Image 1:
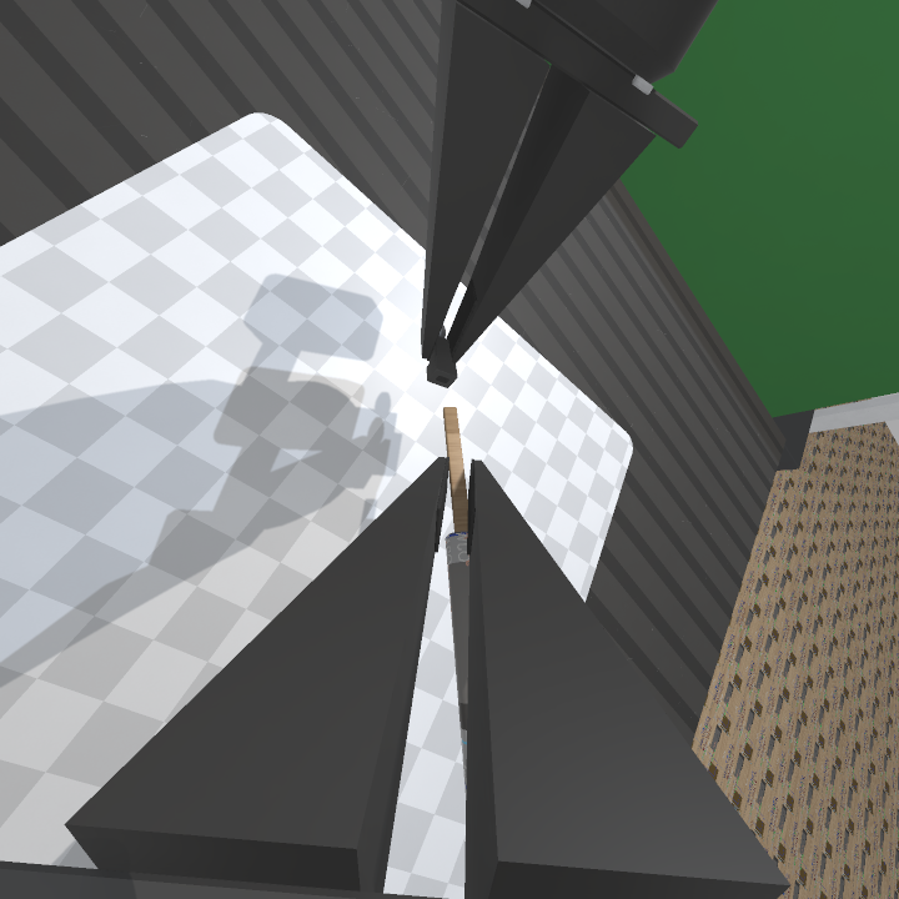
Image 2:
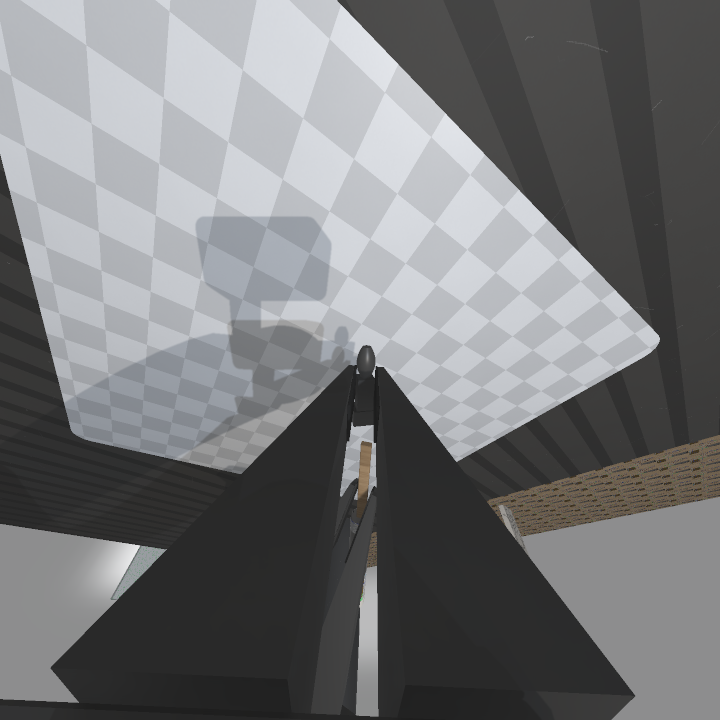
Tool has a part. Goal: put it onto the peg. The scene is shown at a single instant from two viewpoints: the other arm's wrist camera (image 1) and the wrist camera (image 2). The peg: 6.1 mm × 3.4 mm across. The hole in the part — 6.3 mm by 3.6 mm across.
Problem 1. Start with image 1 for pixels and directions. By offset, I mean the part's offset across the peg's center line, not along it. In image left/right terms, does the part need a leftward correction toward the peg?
No
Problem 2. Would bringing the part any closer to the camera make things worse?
Yes
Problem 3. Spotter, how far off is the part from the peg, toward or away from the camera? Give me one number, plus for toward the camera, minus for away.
+2.3 mm
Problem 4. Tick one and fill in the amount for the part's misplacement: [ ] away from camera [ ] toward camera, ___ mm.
Toward camera, 2.3 mm
